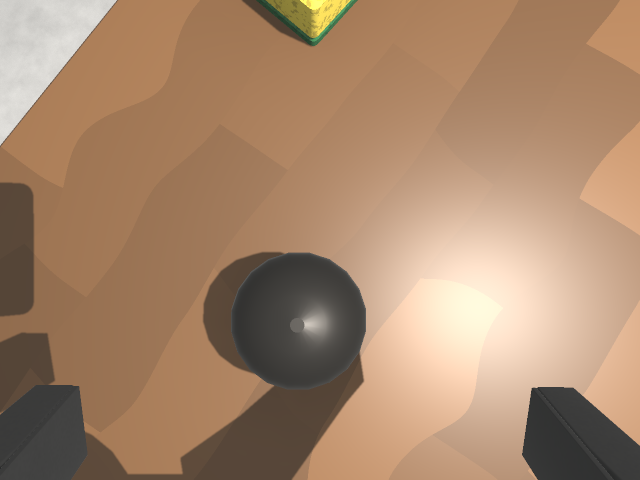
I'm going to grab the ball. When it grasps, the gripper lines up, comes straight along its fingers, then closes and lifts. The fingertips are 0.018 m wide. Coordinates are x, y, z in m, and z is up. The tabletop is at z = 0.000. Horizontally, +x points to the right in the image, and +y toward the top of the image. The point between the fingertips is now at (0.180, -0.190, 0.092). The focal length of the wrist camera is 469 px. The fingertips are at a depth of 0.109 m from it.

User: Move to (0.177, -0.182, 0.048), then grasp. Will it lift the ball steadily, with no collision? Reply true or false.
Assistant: false

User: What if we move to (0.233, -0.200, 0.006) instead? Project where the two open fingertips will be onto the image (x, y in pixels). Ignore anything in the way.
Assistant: (311, 385) and (557, 386)

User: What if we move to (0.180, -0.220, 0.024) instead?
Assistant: (166, 451) and (443, 451)

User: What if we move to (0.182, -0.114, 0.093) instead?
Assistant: (105, 99) and (523, 106)

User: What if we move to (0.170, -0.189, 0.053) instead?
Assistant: (109, 382) and (436, 383)

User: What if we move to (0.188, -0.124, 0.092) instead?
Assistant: (131, 140) and (545, 147)

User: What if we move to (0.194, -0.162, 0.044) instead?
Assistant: (197, 294) and (496, 296)

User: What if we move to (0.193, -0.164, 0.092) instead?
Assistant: (143, 303) and (570, 306)
